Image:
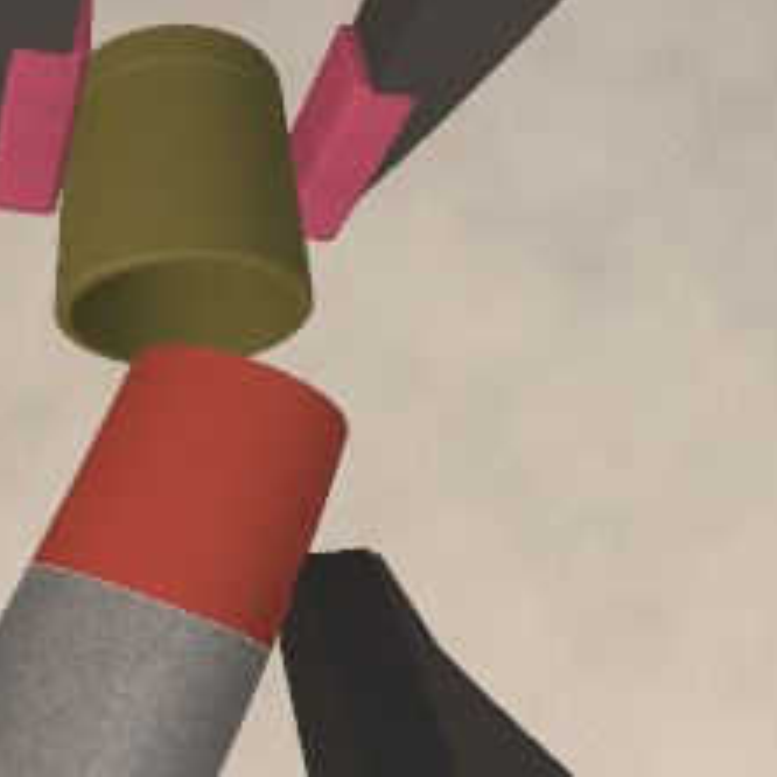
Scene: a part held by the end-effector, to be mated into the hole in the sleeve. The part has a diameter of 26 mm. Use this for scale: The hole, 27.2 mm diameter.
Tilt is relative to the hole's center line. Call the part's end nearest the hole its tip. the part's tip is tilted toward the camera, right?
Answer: no
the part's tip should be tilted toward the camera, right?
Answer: yes
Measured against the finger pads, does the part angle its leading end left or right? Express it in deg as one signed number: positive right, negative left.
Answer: +23
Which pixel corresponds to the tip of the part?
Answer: [238, 402]
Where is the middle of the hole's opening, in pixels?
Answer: [184, 319]
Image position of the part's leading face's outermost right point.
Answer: [349, 431]
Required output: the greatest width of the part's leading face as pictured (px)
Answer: 227
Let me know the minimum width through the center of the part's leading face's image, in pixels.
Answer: 86
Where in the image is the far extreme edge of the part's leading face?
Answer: [236, 441]
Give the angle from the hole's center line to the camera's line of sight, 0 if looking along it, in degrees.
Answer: 64
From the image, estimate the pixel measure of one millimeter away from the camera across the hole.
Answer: 3.7
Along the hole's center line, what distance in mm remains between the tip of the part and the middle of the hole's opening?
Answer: 11 mm
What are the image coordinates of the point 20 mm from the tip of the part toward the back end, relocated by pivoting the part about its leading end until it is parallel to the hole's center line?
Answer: [249, 569]
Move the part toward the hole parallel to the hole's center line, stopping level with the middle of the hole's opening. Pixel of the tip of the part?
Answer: [232, 321]
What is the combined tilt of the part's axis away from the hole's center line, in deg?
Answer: 23
